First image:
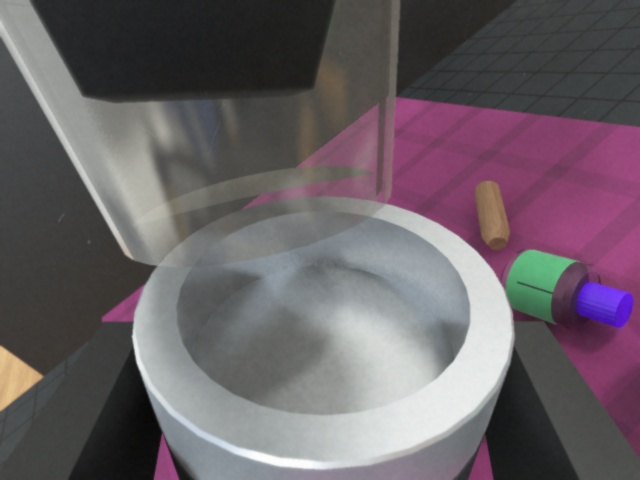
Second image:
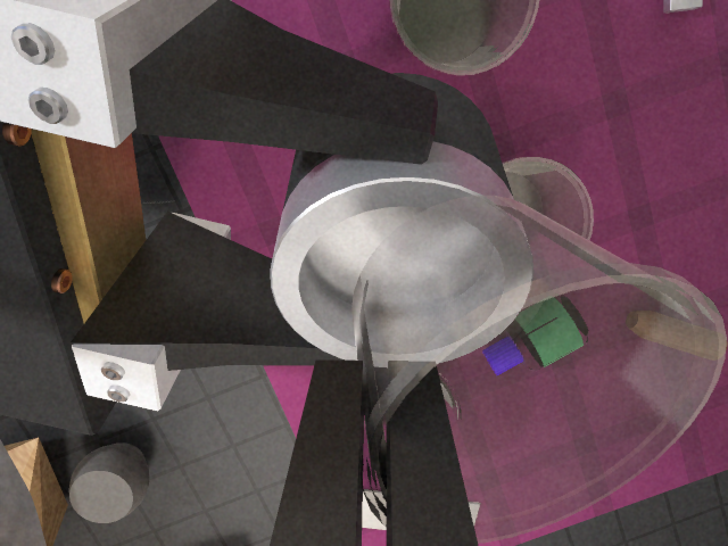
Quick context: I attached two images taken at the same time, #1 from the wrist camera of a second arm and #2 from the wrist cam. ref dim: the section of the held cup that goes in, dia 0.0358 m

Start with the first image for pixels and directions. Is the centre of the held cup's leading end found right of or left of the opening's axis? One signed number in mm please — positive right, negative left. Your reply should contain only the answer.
-8
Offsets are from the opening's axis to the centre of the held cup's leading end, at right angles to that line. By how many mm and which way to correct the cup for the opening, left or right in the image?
8 mm right
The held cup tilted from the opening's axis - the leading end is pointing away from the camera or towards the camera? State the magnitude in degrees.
towards, 15°
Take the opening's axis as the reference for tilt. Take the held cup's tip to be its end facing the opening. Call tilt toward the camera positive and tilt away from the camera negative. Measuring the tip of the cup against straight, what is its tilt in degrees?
+15°
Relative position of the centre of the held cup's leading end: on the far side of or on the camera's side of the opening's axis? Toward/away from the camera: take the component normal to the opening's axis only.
far side
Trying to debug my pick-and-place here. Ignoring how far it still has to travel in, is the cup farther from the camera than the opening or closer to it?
Farther
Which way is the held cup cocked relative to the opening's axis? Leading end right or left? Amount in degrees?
right, 8°
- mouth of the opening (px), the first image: [323, 288]
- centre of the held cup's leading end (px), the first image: [258, 207]
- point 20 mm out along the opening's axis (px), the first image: [323, 149]
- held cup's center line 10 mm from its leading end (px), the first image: [241, 133]
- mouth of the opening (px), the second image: [400, 289]
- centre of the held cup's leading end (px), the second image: [457, 293]
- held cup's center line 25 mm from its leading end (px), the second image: [533, 408]
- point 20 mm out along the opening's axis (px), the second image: [405, 378]
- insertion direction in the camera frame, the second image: [0.01, -0.68, 0.73]
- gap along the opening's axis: 8 mm
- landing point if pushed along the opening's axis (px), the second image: [452, 260]
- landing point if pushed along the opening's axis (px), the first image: [263, 254]
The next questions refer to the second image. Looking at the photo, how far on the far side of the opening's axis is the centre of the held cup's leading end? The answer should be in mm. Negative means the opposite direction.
-6
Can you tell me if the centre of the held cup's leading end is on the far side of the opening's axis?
no
